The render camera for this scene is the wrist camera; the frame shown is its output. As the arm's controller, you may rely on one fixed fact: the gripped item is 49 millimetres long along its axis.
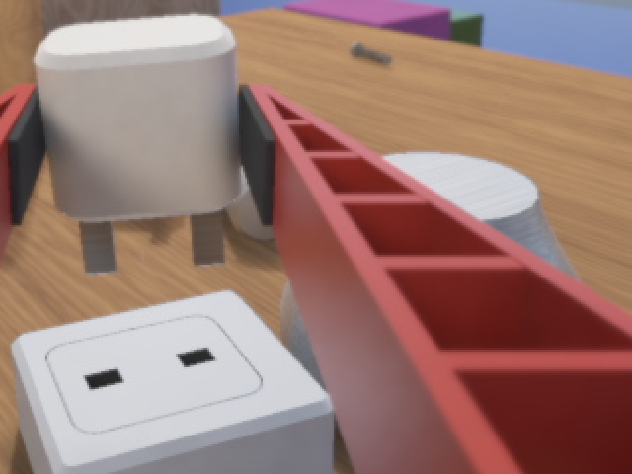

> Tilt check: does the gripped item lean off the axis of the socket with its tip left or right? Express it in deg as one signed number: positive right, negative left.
3
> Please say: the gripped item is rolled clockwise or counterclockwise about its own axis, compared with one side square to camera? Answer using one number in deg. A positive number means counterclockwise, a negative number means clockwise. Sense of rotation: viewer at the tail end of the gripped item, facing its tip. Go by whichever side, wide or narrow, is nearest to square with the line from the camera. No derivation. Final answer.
-2
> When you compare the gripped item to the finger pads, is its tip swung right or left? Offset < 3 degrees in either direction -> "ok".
Right
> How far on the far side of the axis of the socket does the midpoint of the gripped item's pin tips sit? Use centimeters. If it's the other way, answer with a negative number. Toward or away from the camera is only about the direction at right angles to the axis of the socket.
-0.93
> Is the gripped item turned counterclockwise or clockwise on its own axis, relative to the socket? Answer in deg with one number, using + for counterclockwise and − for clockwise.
-19
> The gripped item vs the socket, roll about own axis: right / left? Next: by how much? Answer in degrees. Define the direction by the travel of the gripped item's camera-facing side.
19 degrees left
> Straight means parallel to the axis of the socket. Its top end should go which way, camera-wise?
Away from the camera.
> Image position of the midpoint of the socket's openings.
(150, 367)
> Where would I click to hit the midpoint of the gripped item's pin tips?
(154, 265)
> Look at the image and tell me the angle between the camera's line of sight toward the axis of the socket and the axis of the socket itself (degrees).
56
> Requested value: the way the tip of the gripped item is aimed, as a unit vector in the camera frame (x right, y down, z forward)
[0.09, 0.93, 0.35]
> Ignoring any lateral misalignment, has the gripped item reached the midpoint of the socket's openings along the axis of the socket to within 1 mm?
No
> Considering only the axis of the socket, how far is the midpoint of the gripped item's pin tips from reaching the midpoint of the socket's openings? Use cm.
3.04 cm
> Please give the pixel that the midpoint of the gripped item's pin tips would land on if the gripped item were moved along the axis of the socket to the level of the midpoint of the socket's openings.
(160, 393)
